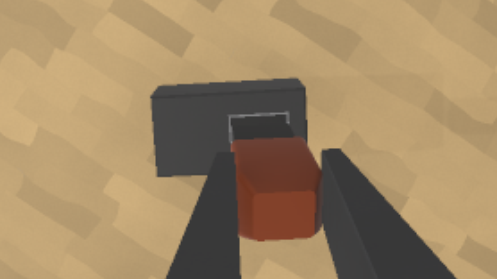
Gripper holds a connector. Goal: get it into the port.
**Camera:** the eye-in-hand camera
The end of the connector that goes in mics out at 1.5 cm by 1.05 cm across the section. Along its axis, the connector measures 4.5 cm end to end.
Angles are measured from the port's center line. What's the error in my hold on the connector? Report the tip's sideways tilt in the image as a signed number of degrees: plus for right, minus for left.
-3°

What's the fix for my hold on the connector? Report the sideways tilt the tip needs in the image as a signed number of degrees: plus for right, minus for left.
3°

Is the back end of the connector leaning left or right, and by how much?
Right, 3°

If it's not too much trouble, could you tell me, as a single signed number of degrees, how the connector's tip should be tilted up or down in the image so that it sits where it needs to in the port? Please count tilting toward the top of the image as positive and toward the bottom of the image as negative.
-6°

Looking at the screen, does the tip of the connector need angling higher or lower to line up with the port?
Lower
